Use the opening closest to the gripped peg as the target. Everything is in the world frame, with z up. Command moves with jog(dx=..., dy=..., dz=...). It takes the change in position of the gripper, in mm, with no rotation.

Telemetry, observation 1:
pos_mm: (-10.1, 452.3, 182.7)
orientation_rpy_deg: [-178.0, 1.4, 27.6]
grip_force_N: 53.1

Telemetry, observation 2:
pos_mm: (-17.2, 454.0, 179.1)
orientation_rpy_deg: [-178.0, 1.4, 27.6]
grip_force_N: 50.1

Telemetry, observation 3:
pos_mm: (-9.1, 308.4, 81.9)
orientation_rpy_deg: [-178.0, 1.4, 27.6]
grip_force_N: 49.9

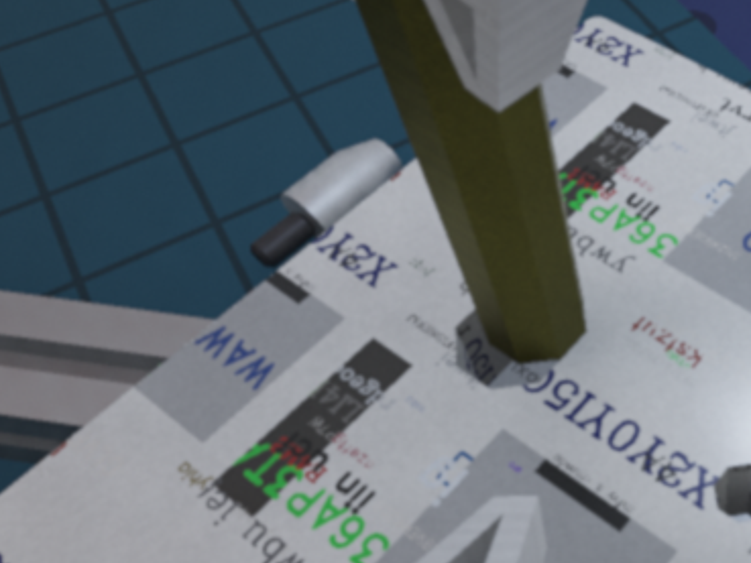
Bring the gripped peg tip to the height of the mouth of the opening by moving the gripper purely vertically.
jog(dx=0.0, dy=0.0, dz=-0.6)
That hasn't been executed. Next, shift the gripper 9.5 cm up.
jog(dx=0.0, dy=0.0, dz=95.0)
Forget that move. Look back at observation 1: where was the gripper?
(-10.1, 452.3, 182.7)
